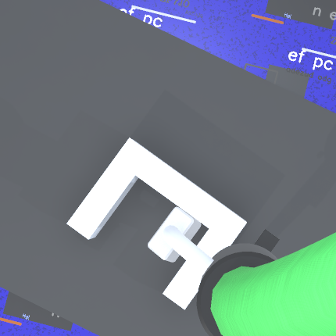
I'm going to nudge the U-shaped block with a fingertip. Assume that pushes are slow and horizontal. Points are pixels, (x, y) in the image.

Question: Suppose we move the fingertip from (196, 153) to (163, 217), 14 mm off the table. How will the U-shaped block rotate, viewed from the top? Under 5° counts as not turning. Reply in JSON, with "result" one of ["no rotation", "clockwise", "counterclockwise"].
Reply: {"result": "no rotation"}
